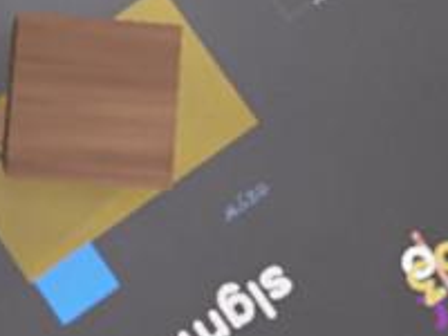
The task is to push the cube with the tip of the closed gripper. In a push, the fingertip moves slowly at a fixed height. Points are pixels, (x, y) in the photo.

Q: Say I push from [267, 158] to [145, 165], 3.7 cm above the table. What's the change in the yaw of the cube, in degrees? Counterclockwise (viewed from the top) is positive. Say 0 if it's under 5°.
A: -12
